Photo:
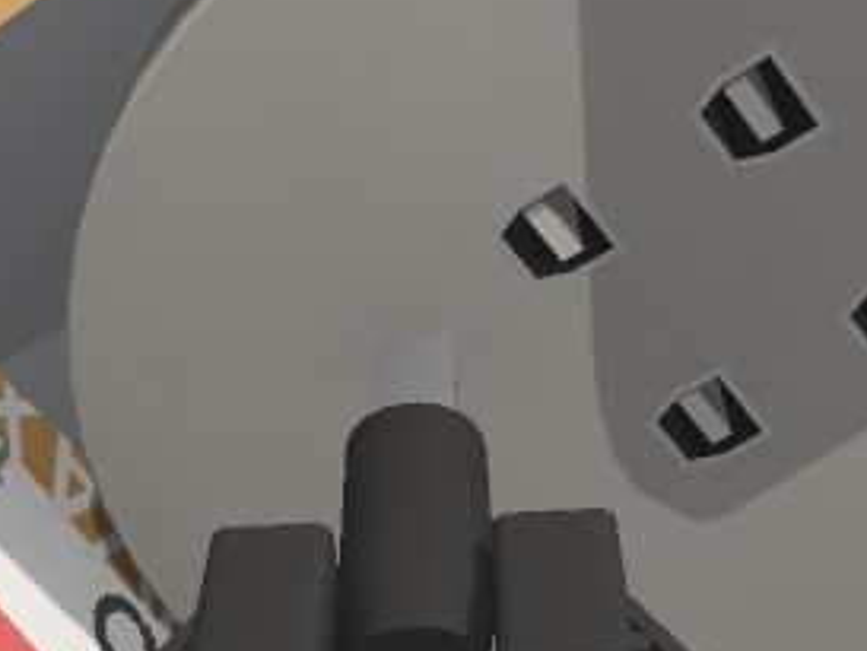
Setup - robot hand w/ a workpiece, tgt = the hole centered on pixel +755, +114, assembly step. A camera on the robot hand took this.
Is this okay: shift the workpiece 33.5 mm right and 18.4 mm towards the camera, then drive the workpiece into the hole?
No. Roll the workpiece 32 deg counterclockwise, as seen from its tail end. Then make that move, and guide it straight in.
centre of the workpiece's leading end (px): x=415, y=370
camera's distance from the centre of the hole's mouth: 14.2 cm
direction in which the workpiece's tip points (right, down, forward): [0.01, -0.43, 0.90]
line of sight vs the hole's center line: 30 deg
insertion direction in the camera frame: [0.02, -0.46, 0.89]
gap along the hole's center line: 4.4 mm
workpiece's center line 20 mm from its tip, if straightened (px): x=414, y=521
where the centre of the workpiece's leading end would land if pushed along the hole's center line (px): x=415, y=341
